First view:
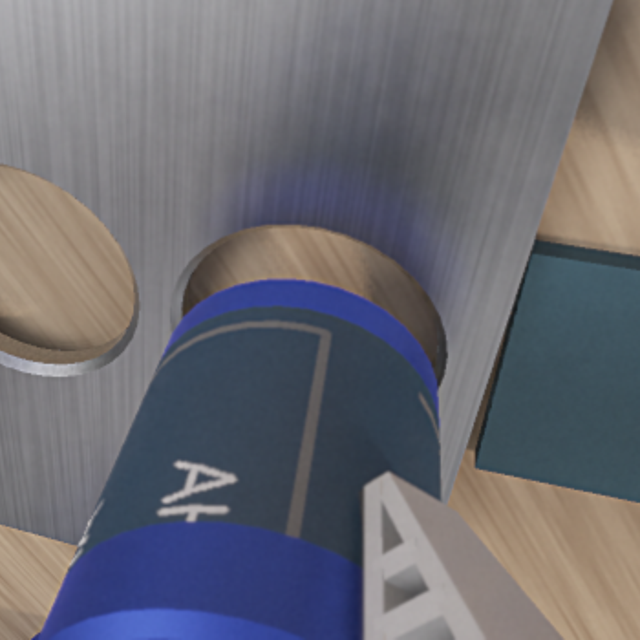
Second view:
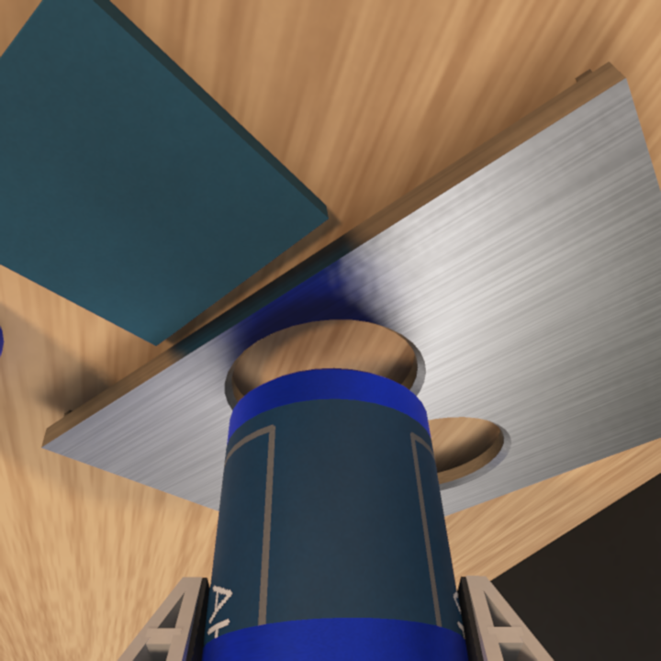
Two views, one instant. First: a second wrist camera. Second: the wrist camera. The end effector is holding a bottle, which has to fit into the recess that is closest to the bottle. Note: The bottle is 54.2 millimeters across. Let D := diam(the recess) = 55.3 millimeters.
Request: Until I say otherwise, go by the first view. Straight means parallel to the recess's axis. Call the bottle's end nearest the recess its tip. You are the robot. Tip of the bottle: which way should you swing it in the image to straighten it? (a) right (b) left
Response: a

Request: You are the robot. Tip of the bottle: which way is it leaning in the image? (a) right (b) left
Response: b

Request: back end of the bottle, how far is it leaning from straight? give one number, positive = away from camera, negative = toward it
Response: -4°

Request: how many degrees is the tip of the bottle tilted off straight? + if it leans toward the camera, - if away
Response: -4°

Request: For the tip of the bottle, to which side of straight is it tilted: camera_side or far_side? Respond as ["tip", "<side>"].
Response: ["tip", "far_side"]

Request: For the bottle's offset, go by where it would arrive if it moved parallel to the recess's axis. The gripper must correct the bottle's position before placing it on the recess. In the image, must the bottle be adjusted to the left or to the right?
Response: To the left
